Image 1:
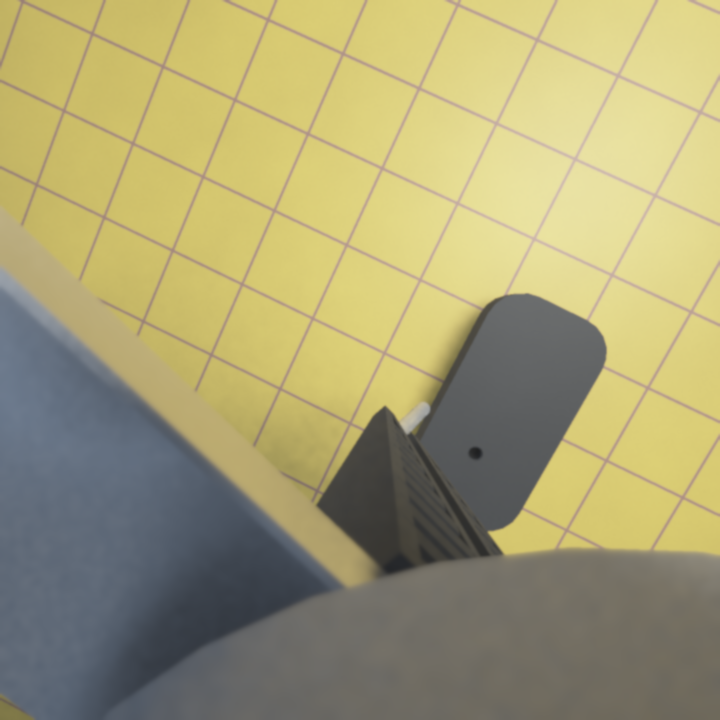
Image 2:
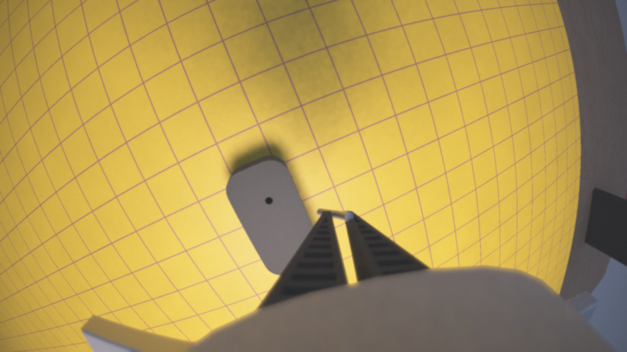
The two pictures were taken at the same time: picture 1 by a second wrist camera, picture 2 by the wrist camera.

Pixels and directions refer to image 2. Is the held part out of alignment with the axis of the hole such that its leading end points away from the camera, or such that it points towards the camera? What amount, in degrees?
away, 16.4°
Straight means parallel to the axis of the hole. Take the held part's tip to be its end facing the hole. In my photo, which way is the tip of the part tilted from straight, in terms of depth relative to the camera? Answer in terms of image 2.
Away from the camera
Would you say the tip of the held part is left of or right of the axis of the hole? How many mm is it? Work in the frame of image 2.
right, 27 mm
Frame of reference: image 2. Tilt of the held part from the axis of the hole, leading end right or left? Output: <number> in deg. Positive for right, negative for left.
-12.5
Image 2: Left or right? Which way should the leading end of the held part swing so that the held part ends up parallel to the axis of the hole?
right
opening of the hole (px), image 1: (475, 453)
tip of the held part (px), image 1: (423, 408)
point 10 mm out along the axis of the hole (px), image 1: (479, 462)
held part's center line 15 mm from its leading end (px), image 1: (406, 424)
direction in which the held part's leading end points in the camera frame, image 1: [0.42, -0.19, 0.89]
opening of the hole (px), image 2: (269, 200)
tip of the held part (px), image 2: (320, 211)
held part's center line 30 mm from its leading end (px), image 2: (342, 215)
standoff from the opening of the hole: 24 mm
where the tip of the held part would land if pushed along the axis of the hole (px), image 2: (313, 197)
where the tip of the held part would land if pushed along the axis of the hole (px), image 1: (420, 394)
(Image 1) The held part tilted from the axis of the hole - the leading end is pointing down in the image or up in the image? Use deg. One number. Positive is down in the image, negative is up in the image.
-6.0
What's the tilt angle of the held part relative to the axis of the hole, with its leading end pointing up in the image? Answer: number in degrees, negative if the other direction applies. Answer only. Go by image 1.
+6.0
